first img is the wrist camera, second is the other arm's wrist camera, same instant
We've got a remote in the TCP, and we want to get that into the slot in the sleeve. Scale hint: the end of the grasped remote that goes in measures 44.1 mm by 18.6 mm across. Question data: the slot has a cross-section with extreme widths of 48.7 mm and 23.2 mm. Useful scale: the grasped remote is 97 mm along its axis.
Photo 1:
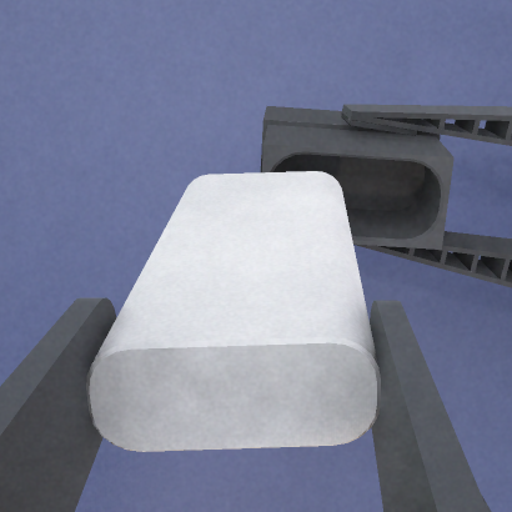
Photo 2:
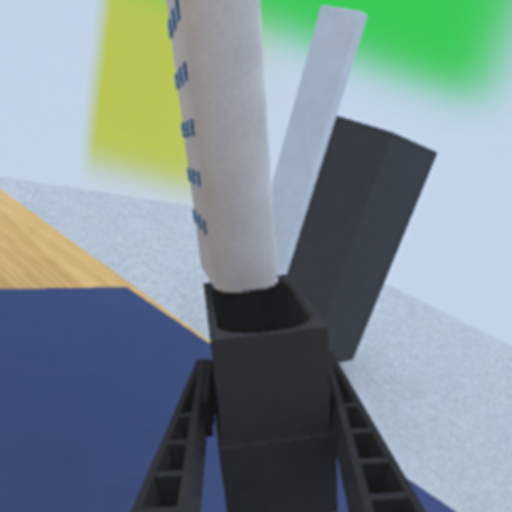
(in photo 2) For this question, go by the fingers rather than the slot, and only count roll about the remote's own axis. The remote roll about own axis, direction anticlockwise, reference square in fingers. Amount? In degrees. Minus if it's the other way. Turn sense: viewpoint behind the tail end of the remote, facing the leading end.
3
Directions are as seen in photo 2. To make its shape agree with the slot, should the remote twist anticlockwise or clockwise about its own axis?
Clockwise
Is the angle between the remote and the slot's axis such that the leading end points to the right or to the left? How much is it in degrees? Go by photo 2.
0°
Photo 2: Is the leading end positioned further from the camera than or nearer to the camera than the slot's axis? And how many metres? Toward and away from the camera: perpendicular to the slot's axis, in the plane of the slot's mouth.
Further, 0.0250 m
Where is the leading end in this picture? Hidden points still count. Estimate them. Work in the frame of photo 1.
(264, 204)
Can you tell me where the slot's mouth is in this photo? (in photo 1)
(354, 198)
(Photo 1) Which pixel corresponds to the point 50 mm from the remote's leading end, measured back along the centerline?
(253, 274)
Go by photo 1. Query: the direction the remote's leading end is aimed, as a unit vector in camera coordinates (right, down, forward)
[-0.01, -0.29, 0.96]
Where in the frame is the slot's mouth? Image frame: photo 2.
(255, 301)
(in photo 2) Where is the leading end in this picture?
(236, 274)
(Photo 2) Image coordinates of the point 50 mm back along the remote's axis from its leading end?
(218, 88)
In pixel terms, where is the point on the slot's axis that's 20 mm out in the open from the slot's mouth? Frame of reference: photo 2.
(249, 225)
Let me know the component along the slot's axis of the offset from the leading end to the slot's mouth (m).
0.0018 m
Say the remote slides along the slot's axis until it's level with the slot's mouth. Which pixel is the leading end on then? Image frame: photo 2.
(237, 280)
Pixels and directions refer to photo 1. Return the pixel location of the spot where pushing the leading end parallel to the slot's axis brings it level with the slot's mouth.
(264, 202)
